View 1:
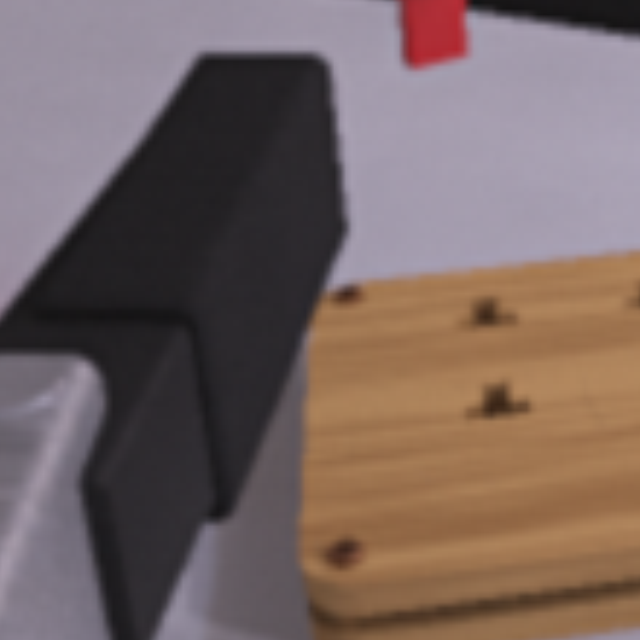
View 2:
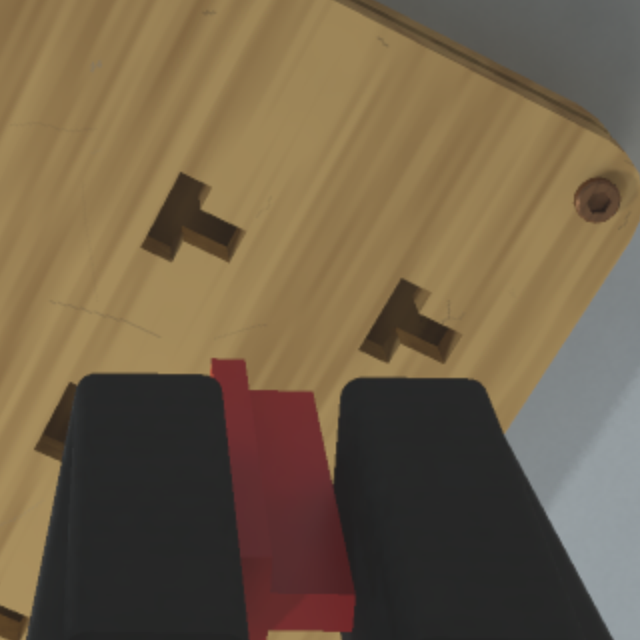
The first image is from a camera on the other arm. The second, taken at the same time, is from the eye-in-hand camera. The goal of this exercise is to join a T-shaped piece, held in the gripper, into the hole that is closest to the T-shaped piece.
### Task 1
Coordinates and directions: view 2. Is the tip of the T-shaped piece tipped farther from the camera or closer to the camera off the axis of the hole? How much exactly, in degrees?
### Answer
Closer, 1°
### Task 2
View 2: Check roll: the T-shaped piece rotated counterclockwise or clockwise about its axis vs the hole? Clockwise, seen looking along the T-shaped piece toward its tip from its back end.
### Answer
Counterclockwise
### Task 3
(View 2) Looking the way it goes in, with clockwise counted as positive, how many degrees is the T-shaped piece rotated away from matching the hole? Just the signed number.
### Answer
-25
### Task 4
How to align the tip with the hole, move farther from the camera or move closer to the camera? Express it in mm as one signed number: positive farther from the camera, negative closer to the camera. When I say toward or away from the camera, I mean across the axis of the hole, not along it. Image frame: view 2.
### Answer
+3.3
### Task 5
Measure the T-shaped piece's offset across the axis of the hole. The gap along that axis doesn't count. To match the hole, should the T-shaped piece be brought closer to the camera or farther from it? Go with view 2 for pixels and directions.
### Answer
Farther
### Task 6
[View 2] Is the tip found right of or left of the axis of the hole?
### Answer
Right
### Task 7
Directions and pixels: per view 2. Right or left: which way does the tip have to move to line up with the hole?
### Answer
Left
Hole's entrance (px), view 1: (496, 399)
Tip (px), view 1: (426, 54)
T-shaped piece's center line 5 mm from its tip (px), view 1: (423, 16)
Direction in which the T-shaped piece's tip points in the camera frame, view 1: [0.01, 0.90, 0.43]
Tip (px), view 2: (260, 406)
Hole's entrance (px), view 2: (199, 228)
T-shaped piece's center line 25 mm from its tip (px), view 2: (285, 576)
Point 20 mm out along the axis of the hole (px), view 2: (208, 302)
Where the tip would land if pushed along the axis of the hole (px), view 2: (223, 192)
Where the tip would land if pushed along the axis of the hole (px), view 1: (464, 402)
